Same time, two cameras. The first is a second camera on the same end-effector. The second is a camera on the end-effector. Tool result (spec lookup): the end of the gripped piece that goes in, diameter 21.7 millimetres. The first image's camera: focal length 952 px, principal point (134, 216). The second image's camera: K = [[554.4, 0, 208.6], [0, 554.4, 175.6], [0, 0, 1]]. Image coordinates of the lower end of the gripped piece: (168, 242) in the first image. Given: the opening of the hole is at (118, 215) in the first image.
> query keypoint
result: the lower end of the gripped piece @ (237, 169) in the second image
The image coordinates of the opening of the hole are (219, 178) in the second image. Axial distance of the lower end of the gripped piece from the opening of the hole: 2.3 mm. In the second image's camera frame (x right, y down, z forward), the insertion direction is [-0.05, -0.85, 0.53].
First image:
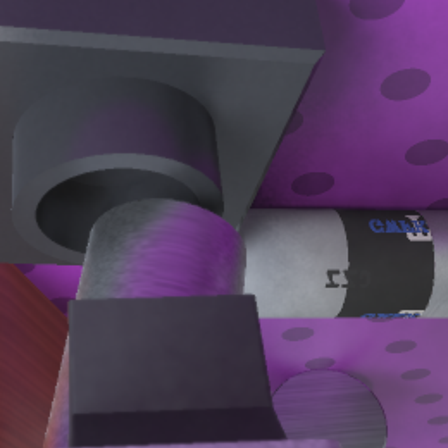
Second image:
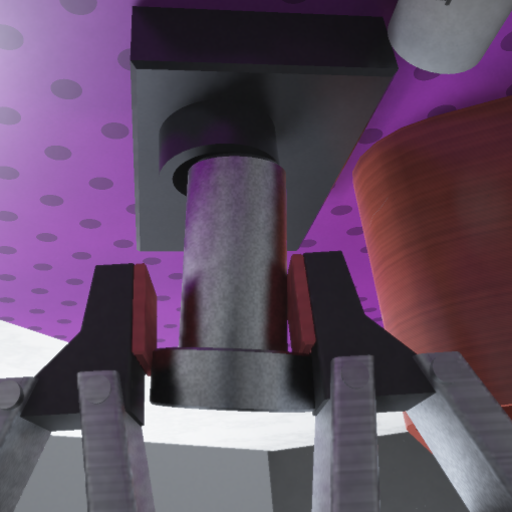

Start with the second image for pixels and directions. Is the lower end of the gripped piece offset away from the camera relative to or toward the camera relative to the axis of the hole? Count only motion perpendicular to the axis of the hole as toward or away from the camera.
toward
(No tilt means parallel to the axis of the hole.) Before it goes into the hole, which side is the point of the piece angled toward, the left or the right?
It's angled toward the right.
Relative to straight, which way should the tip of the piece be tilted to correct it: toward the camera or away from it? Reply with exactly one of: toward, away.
away
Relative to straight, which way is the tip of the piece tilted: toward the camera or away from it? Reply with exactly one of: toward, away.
toward
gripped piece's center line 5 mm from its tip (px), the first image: (164, 272)
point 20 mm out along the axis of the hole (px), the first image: (124, 351)
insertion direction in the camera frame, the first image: [-0.05, -0.85, 0.53]
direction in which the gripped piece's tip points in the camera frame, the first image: [0.15, -0.78, 0.60]
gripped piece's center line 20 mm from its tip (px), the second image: (235, 258)
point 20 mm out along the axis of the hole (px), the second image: (225, 257)
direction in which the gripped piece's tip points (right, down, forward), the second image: [0.04, -0.94, 0.35]
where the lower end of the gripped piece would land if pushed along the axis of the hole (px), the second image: (236, 161)
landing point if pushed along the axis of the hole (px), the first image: (167, 228)
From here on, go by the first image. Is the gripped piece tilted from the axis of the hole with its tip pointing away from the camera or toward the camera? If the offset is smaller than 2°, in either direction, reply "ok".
away
